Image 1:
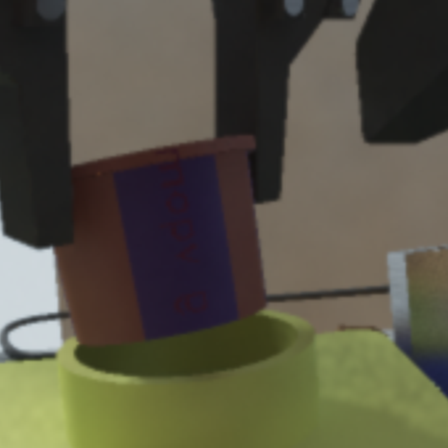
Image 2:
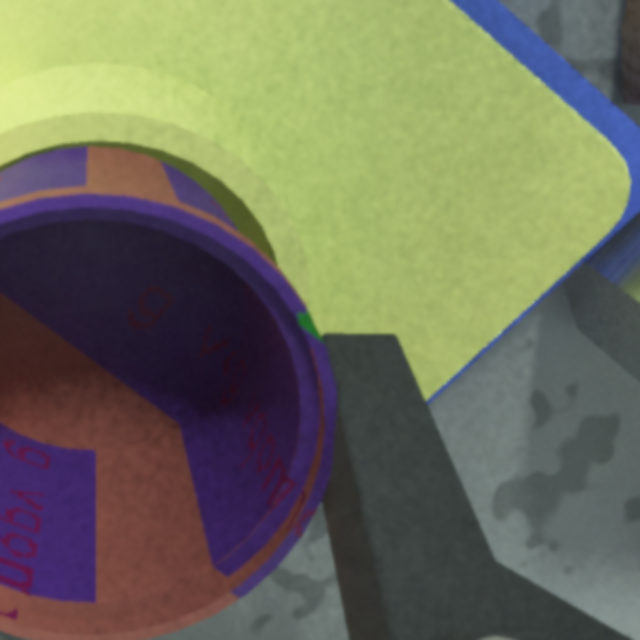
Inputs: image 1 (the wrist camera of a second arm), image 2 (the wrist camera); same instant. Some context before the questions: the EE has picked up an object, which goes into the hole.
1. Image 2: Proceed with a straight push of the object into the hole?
No. Tilt the object's rear end 9° farther from the camera, pivoting on its leading end. Shift the object 2.2 mm farther from the camera. Then slide it straight in.
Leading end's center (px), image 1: (171, 322)
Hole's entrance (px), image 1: (185, 340)
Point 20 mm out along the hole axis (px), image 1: (174, 217)
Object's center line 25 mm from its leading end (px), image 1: (142, 169)
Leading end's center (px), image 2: (91, 306)
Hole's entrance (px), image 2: (99, 310)
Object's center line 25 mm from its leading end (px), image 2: (91, 423)
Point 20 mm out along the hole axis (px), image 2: (99, 431)
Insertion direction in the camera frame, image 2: [-0.02, -0.44, 0.90]
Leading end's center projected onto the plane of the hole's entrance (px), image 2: (92, 291)
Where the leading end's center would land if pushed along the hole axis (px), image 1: (173, 339)
